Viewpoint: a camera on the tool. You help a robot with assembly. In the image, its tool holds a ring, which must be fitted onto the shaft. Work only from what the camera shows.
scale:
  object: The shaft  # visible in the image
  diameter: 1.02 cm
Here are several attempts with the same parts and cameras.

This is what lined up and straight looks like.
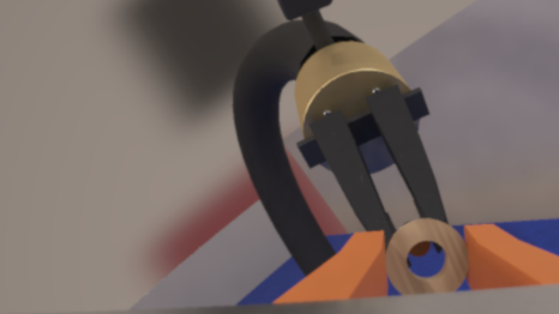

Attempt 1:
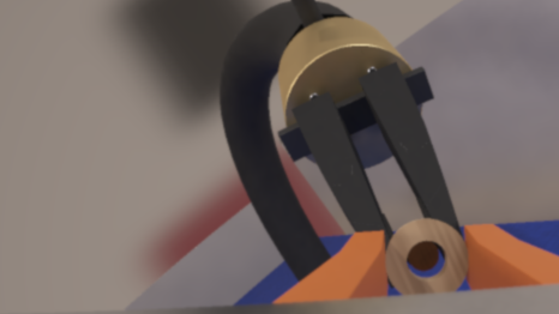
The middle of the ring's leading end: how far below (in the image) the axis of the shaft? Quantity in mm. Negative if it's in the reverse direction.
0.0
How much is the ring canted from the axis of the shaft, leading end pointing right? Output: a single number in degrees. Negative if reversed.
0
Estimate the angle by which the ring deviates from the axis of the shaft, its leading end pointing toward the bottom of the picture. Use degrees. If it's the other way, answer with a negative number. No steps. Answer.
0
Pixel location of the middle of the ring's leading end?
x=425, y=258
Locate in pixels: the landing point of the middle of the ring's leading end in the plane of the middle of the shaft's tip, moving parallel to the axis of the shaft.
x=424, y=255

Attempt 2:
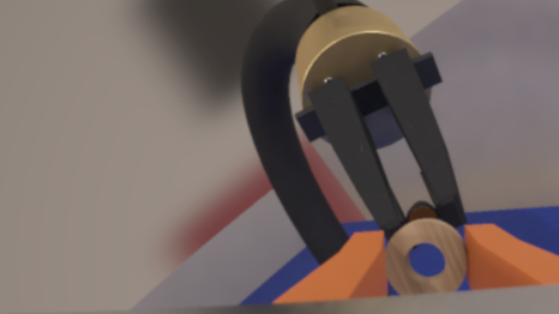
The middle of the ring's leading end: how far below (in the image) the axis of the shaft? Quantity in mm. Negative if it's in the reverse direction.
9.8
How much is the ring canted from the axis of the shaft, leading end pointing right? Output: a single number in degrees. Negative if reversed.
8
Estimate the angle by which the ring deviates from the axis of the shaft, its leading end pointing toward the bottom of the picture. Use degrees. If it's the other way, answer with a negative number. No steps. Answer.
-4
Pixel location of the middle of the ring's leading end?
x=428, y=257
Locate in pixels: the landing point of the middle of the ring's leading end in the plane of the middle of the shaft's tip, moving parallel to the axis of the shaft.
x=427, y=249
